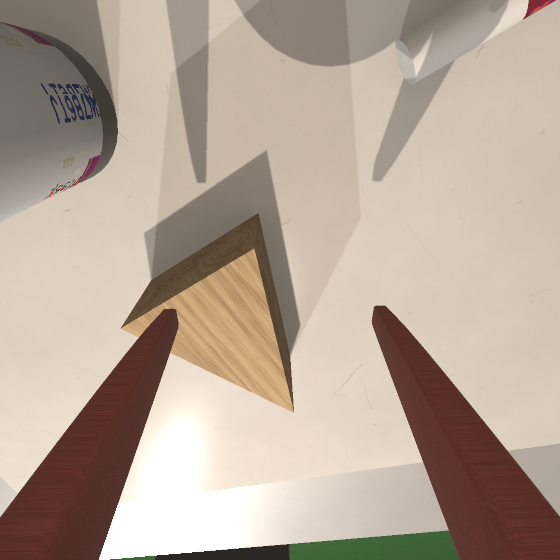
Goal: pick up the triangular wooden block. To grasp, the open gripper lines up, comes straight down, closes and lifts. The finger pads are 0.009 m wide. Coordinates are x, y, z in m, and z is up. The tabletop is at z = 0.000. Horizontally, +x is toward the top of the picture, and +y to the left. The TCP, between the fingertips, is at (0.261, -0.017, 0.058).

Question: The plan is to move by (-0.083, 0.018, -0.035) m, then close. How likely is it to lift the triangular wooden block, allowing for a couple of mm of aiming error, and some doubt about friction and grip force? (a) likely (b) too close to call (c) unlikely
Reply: c

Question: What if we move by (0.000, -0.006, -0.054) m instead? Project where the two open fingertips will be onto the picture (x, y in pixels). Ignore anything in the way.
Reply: (215, 253) and (357, 251)

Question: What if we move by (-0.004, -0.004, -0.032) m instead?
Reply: (205, 283) and (362, 281)

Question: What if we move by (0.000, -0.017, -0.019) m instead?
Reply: (230, 289) and (402, 286)

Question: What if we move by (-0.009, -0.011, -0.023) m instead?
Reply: (218, 303) and (381, 300)

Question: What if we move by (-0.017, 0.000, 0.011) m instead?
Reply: (177, 373) and (373, 369)

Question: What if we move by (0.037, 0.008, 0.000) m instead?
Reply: (134, 220) and (363, 217)

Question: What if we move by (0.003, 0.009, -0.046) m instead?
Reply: (182, 255) and (331, 253)

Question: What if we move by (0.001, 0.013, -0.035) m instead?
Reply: (167, 271) and (324, 269)
